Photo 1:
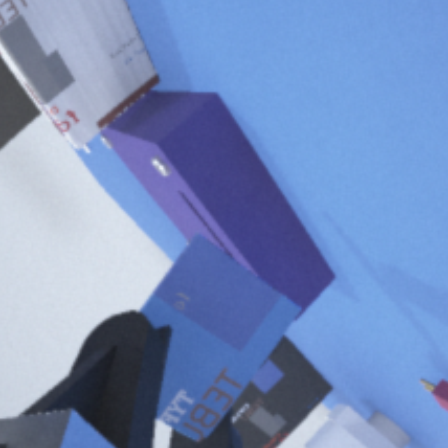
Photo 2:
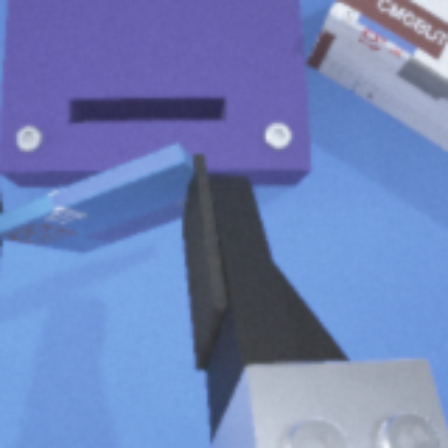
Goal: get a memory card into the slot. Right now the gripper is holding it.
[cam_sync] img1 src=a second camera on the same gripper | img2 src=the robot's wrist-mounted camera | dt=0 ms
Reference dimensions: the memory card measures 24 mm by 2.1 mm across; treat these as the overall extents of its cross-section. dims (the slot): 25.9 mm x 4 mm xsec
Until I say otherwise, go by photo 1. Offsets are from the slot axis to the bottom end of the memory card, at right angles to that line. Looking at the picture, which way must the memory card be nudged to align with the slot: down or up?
Up

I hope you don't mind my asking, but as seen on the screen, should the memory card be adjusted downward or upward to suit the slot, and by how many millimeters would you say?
Upward, 10.0 mm

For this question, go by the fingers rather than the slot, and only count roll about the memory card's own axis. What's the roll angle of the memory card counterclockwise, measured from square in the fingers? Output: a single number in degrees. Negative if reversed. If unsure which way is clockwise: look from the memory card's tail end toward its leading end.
18

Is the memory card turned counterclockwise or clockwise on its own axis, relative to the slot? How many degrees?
counterclockwise, 18 degrees

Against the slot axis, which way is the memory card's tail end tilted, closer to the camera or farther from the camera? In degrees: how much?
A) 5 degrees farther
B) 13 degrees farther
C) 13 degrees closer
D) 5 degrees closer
A

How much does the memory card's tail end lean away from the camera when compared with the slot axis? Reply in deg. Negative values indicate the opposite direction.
5

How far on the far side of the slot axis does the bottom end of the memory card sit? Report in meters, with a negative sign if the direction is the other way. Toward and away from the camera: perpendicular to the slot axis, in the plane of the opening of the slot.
-0.0165

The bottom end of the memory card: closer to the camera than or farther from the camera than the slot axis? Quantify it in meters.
closer, 0.0165 m
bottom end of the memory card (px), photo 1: (251, 271)
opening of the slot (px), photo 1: (214, 235)
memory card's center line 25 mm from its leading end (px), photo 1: (169, 383)
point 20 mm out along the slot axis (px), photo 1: (146, 300)
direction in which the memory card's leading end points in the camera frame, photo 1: [0.58, -0.79, 0.19]
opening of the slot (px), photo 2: (146, 109)
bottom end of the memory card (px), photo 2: (151, 222)
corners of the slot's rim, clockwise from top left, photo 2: (69, 99), (224, 97), (225, 120), (69, 122)
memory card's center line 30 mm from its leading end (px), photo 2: (84, 194)
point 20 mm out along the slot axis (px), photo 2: (137, 65)
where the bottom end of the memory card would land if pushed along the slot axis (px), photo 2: (152, 224)
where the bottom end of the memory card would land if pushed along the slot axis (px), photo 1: (260, 262)

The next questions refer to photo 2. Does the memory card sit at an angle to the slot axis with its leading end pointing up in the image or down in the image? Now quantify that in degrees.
up, 1 degree
